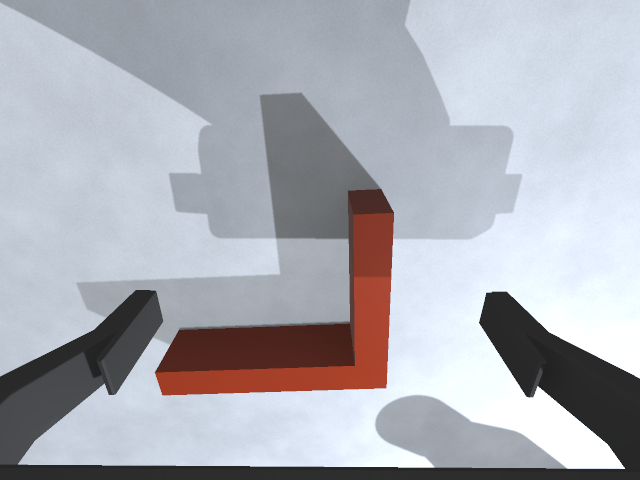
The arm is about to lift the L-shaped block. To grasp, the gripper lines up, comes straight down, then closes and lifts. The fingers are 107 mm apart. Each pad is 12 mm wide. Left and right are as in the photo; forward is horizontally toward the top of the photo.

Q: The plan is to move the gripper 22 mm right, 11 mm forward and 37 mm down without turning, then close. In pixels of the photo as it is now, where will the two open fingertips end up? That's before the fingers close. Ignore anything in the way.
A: [246, 230] and [503, 231]

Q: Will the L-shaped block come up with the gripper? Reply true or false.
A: false

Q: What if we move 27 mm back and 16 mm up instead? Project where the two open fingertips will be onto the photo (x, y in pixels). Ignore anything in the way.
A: [155, 404] and [486, 406]

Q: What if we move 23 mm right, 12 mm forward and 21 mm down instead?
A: [240, 245] and [526, 246]
